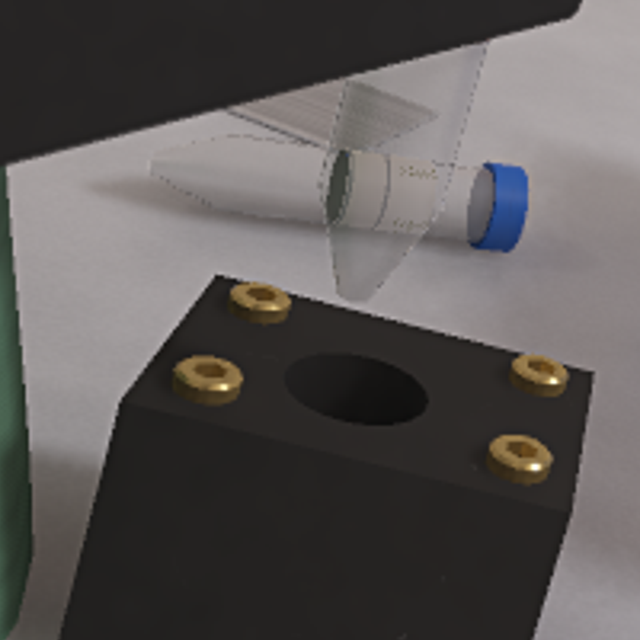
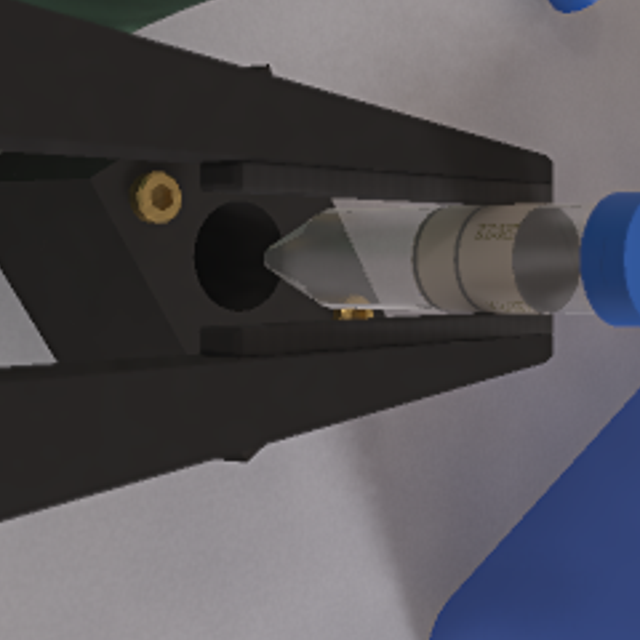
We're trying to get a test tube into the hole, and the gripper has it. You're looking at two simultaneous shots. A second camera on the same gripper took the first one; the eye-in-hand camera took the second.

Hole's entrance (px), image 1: [356, 388]
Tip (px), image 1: [353, 295]
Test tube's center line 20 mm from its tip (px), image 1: [411, 84]
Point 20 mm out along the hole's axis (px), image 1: [413, 186]
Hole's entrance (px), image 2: [240, 256]
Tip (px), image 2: [273, 258]
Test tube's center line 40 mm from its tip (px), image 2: [558, 259]
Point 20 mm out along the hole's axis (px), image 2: [366, 256]
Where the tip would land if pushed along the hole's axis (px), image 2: [209, 258]
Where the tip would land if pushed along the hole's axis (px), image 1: [324, 401]
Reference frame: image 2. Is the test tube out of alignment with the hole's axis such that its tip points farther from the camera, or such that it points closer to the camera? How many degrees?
Farther, 0.6°
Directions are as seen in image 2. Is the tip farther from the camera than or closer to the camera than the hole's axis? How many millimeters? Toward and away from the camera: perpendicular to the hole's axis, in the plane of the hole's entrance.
Closer, 4.4 mm
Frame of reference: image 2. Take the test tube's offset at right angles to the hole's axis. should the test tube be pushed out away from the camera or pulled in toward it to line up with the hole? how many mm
pushed out away from the camera, 4.4 mm
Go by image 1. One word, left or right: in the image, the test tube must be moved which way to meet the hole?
right
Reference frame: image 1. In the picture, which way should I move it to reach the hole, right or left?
right
